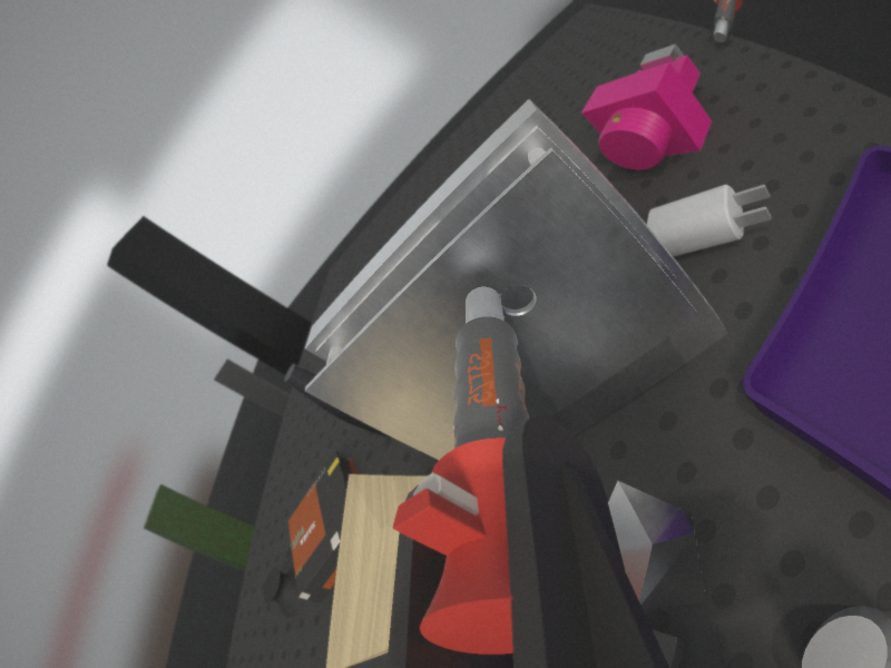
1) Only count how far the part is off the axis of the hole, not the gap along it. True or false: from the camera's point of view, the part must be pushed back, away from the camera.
True

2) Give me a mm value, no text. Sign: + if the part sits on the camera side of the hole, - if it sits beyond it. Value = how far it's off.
5.4

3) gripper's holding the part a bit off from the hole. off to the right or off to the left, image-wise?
to the left

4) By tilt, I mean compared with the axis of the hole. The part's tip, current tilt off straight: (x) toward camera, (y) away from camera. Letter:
y

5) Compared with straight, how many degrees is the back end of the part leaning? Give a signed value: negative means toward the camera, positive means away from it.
-8°

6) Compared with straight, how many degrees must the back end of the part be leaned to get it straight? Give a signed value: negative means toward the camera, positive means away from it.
+8°
